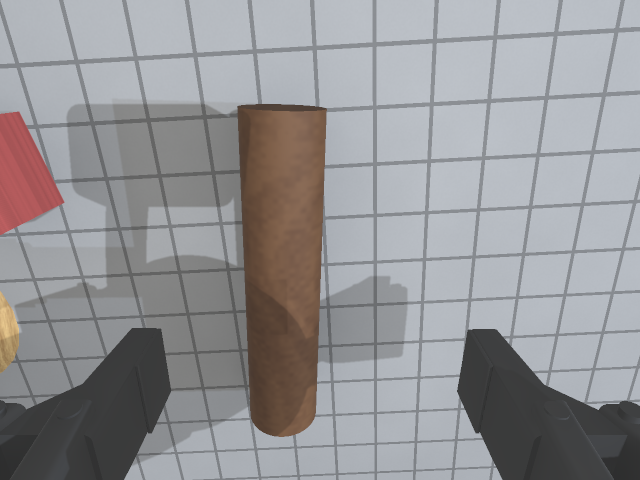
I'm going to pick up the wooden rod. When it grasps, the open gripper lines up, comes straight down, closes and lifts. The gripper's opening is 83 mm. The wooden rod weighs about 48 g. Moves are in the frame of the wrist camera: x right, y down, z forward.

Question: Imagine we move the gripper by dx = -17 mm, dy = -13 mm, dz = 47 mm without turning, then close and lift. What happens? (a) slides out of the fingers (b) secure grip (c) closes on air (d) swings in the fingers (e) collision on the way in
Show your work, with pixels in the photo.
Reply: Open fingertips: [167, 293] and [378, 294]
Their height above the table: 10 mm
Way in: clear.
The fingers overlap it by 19 mm from their tips.
Width at the pads: 27 mm
Once gripped, the pads press on it head-on.
Weight: about 48 g
Center of mass: [283, 281], 8 mm horizontally from the middle of where it's gripped
The pads can hold that.
Answer: b
